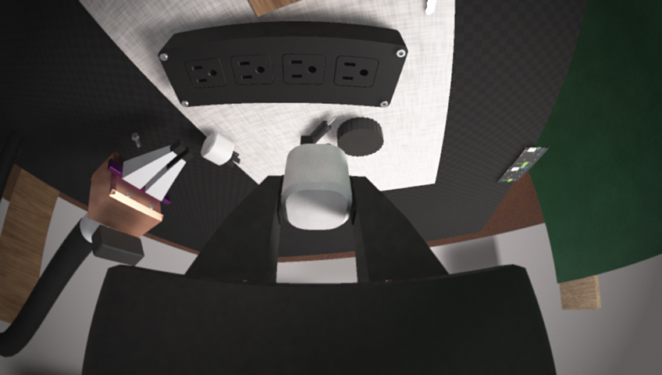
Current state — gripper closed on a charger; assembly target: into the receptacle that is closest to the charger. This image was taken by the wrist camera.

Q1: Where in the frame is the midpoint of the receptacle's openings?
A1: [303, 69]
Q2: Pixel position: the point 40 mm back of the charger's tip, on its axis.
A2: [316, 204]
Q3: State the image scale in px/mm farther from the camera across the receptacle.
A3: 1.1
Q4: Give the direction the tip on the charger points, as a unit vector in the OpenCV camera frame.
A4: [-0.04, -0.73, 0.69]
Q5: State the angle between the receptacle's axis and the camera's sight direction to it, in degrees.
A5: 36°
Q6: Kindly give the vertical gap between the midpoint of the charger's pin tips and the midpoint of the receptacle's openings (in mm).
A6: 68.6 mm
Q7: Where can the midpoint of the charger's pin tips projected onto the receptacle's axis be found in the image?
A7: [296, 146]
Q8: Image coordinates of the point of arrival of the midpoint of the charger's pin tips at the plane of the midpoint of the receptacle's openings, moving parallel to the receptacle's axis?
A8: [318, 69]
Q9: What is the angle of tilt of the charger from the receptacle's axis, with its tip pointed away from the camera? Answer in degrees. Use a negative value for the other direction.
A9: 17
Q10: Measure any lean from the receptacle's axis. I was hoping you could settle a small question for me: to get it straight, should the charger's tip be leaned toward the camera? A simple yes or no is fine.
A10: Yes
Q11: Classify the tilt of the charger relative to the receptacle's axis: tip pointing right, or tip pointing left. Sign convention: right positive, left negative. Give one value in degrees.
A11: 1
